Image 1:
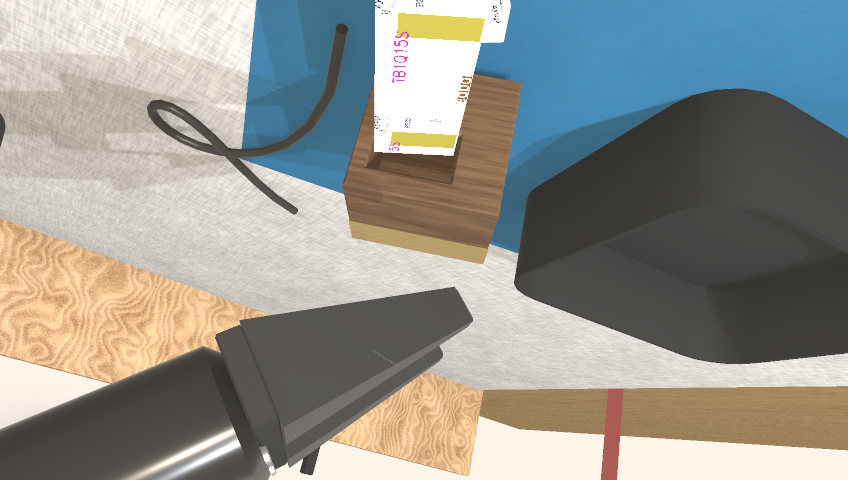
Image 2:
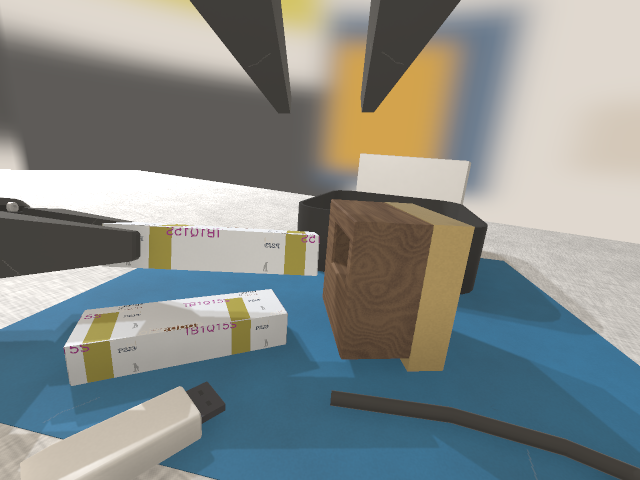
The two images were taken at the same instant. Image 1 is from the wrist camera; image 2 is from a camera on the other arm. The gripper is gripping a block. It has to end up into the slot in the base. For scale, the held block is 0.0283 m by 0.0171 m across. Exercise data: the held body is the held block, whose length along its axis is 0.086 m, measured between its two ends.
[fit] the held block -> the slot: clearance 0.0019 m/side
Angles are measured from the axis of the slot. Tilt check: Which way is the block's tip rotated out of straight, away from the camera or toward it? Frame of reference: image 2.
The tip is rotated 3° toward the camera.
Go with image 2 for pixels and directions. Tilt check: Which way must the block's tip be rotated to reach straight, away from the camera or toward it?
The tip must be rotated 3° away from the camera.
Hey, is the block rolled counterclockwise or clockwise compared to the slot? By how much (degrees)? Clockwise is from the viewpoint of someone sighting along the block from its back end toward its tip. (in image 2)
counterclockwise, 11°
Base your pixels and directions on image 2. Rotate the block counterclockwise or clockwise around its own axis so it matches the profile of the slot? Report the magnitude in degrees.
clockwise, 11°
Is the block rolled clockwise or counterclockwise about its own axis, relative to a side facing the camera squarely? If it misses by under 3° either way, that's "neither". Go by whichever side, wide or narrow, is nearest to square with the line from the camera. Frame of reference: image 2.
clockwise
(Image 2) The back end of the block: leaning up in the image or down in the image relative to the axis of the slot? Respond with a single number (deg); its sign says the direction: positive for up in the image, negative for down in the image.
1
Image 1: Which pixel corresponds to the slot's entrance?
(413,150)
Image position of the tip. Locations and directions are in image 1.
(414,134)
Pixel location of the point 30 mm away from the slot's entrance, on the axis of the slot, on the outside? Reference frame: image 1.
(415,102)
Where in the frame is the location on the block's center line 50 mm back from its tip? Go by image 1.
(425,38)
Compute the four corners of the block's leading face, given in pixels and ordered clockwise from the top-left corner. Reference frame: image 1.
(377,113), (451,117), (451,155), (375,151)
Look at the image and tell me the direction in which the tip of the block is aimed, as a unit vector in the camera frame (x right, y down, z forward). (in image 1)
[-0.08, 0.38, 0.92]
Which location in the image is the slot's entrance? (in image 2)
(339,252)
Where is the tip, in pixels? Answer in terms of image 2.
(316,251)
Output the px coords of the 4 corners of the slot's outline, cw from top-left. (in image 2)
(335,223), (349,241), (344,287), (331,262)
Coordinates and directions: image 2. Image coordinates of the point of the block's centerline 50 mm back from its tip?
(205,246)
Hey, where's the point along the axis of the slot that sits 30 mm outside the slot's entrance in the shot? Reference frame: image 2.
(275,250)
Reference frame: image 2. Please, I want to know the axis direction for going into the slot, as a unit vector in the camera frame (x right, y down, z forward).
[0.99, 0.04, 0.14]
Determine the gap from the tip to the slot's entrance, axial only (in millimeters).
11 mm
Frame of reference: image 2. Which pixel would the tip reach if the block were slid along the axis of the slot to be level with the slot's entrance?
(339,252)
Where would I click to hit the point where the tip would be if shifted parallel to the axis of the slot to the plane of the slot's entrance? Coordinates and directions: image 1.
(413,150)
